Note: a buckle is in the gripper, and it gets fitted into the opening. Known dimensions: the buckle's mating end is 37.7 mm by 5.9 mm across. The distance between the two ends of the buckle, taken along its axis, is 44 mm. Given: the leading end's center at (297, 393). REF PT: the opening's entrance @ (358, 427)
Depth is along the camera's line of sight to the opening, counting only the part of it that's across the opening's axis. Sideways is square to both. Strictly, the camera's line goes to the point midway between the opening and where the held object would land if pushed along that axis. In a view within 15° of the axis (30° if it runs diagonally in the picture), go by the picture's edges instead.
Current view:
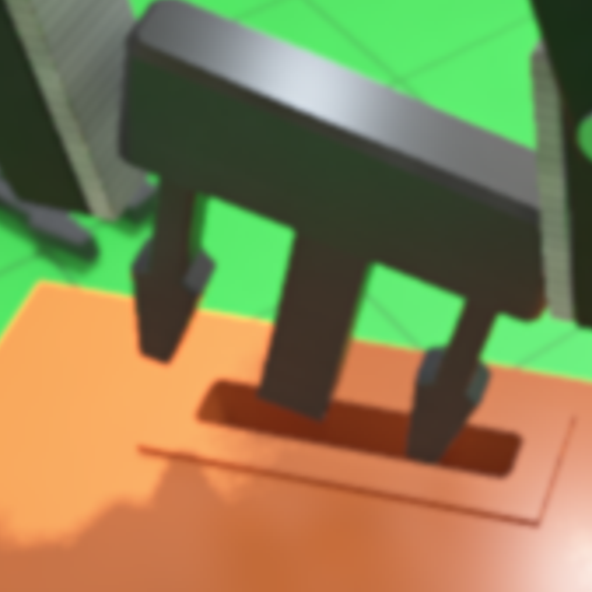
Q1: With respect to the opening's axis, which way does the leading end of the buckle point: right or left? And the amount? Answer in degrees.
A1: 17.5° left

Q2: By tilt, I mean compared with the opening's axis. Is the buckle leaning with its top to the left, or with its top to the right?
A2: Top to the right

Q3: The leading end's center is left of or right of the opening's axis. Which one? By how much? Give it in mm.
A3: 5.5 mm left

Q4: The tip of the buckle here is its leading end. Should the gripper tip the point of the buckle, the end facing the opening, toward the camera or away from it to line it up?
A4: Toward the camera

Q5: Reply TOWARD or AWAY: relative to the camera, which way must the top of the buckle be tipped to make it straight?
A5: AWAY

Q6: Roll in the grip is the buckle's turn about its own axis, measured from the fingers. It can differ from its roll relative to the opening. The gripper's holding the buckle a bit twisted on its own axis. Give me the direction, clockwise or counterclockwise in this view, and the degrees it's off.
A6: Counterclockwise, 5.4°

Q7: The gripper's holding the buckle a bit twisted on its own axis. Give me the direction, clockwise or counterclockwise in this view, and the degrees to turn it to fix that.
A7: Clockwise, 5.4°

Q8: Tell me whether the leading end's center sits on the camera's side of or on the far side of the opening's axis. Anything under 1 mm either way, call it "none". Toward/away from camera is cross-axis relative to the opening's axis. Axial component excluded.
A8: camera's side

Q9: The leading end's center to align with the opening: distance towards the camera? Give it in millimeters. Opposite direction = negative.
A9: -1.6
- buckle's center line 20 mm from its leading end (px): (327, 279)
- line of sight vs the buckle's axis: 36.0°
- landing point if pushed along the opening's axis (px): (314, 449)
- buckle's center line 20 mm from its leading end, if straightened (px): (259, 263)
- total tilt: 19.8°
